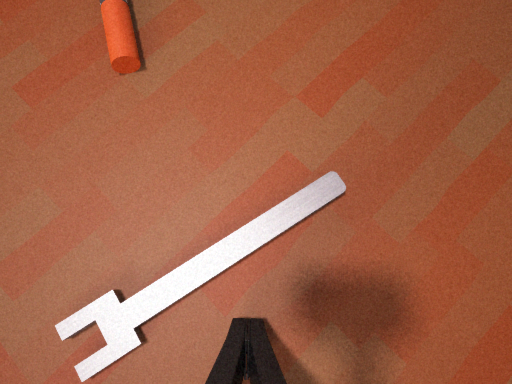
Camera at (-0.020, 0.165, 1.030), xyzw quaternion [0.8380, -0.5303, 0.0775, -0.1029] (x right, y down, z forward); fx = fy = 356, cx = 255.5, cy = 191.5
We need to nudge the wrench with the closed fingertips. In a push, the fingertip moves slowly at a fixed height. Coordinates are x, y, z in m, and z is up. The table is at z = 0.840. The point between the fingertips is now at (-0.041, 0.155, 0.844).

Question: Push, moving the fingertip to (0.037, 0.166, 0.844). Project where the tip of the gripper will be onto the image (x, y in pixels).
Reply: (290, 187)

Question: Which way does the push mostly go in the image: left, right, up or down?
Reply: up

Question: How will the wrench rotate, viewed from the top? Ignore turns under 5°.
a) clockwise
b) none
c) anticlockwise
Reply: c
